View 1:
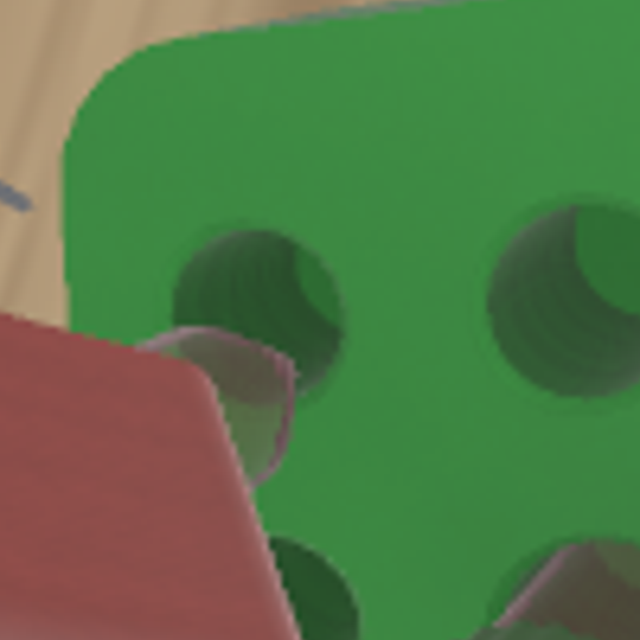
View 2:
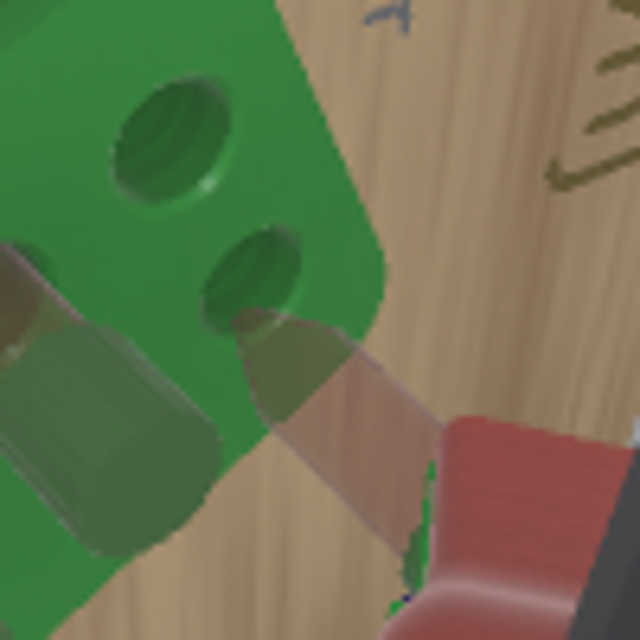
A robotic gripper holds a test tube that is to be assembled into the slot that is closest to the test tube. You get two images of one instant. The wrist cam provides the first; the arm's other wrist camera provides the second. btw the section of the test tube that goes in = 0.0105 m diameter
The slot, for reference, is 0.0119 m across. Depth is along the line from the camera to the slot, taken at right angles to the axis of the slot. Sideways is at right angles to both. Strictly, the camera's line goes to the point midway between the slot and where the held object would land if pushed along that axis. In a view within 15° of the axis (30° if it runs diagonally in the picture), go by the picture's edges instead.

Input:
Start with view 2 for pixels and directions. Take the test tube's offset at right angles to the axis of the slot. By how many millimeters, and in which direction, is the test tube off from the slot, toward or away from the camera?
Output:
3 mm toward the camera
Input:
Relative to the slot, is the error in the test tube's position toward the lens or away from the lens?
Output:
Toward the lens
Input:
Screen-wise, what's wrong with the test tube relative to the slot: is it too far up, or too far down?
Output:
It's too far down on the screen.
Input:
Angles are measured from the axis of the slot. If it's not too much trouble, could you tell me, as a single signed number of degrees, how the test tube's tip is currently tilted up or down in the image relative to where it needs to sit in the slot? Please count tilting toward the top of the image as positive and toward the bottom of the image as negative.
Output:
+2°
